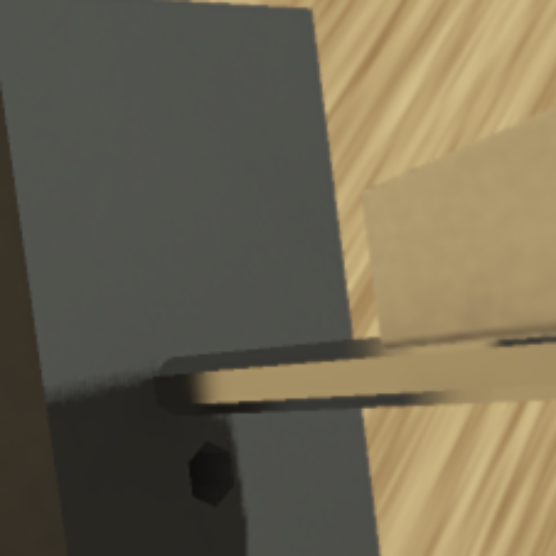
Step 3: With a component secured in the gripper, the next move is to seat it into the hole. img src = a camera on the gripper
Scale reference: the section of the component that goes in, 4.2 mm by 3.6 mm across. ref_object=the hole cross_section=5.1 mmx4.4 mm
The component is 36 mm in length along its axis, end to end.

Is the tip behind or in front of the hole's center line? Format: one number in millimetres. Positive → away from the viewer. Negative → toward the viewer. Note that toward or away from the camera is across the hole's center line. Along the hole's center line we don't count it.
-6

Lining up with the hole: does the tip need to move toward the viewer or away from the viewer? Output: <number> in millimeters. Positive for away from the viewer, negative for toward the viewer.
+6

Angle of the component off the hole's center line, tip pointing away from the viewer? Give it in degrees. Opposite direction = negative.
-2.0

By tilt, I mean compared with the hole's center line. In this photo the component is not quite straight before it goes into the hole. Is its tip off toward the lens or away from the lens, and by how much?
Toward the lens, 2.0°

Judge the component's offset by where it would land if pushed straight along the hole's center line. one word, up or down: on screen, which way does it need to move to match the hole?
down

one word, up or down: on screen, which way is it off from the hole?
up
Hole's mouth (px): (211, 474)
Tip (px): (170, 387)
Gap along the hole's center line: 2 mm
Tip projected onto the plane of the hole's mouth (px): (153, 388)
